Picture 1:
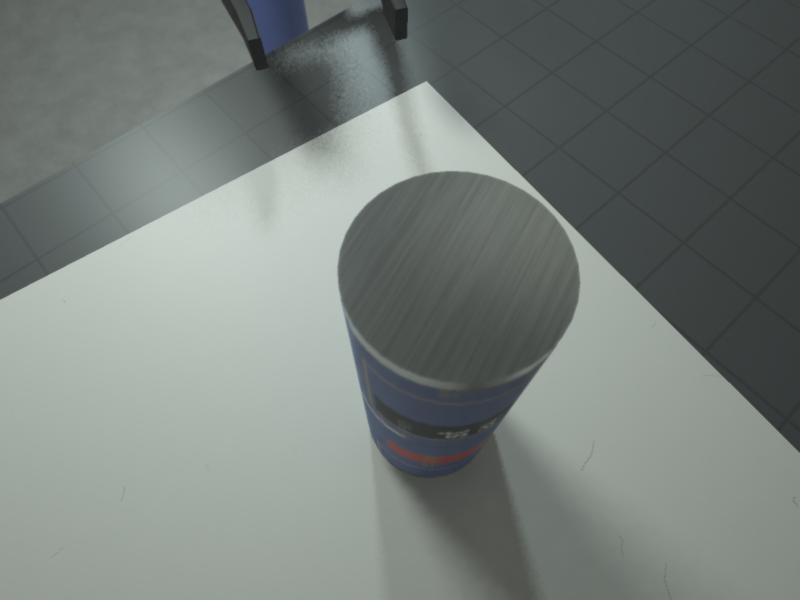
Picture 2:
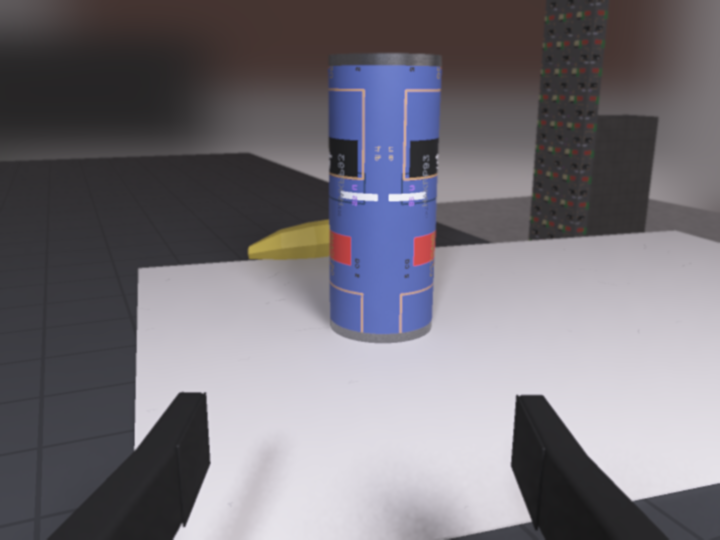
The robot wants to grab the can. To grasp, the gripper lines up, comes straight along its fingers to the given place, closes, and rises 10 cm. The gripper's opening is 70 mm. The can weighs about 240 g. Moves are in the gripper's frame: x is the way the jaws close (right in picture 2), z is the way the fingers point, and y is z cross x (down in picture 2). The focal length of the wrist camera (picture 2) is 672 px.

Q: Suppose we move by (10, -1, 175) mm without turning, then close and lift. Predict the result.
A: It slips out as the fingers close.

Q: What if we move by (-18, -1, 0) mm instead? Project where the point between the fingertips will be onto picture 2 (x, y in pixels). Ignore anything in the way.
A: (280, 423)

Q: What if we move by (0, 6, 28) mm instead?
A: (361, 398)

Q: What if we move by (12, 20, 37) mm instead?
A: (403, 429)

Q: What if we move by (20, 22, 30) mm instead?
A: (432, 449)

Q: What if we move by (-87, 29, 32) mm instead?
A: (59, 462)

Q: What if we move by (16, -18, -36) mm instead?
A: (454, 442)
